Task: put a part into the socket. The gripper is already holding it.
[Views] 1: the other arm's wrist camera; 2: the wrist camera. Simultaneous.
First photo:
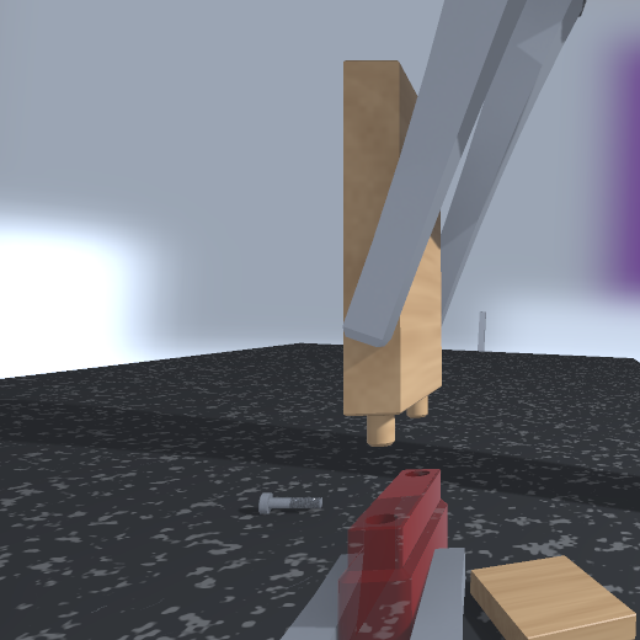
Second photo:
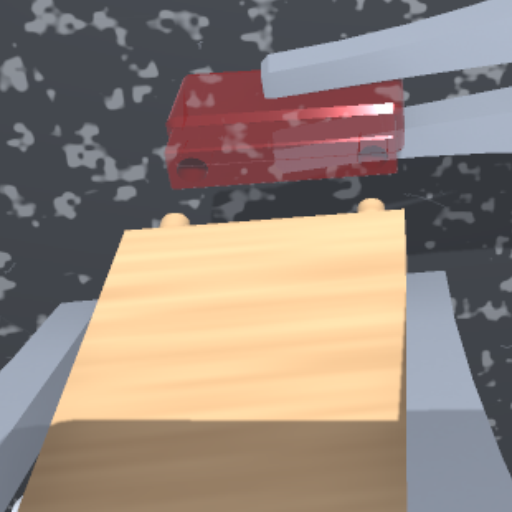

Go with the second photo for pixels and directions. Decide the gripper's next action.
It's lined up and straight, so guide it straight in.

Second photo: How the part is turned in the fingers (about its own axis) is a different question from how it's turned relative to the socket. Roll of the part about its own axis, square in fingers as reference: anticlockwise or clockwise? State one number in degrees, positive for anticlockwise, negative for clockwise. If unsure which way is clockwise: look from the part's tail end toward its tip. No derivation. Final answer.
0.0
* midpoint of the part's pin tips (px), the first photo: (401, 429)
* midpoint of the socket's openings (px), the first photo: (401, 493)
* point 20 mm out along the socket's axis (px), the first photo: (401, 393)
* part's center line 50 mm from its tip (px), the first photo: (400, 186)
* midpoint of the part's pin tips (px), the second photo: (274, 213)
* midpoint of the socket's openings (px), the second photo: (283, 163)
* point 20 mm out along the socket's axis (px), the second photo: (269, 244)
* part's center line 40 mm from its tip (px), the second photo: (236, 434)
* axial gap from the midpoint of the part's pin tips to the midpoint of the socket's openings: 12.9 mm
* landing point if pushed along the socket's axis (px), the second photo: (283, 163)
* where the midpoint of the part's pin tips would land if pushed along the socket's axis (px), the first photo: (401, 493)

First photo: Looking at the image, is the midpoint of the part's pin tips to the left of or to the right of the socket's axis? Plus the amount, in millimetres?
0.0 mm
